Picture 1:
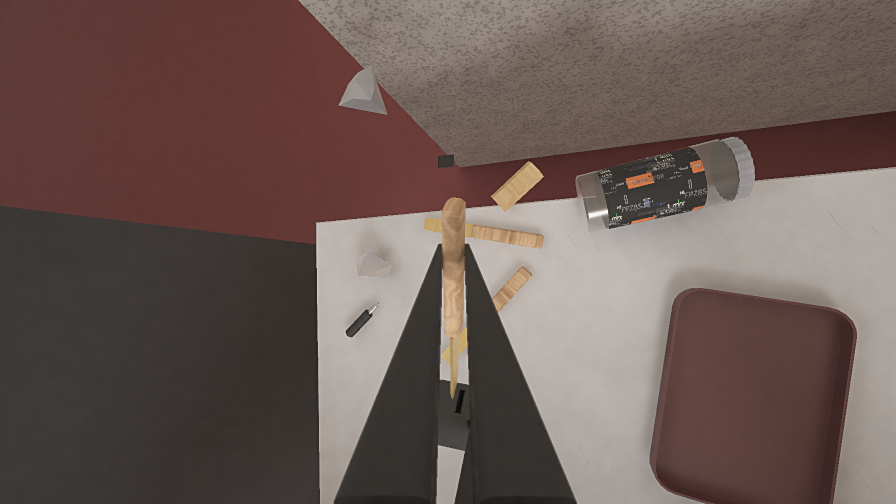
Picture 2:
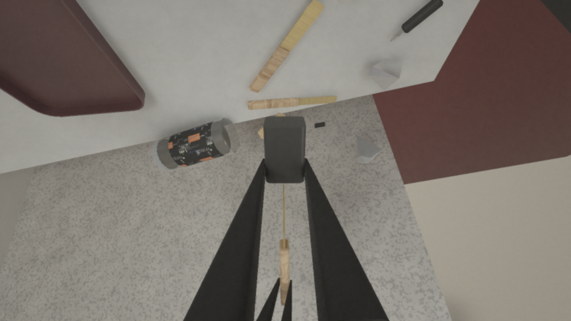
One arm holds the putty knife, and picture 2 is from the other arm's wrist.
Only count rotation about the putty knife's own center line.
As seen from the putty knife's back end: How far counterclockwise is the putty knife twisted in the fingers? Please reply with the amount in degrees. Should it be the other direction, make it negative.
-12
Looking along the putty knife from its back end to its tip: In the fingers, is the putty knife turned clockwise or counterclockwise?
Clockwise
